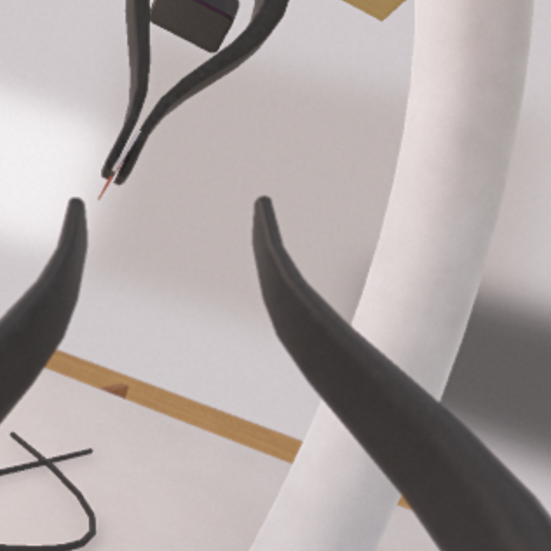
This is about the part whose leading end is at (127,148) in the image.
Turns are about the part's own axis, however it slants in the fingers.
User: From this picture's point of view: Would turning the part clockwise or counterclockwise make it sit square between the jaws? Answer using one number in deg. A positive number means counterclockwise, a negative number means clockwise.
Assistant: 5

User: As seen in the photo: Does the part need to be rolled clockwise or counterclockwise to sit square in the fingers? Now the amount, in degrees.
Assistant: counterclockwise, 5°
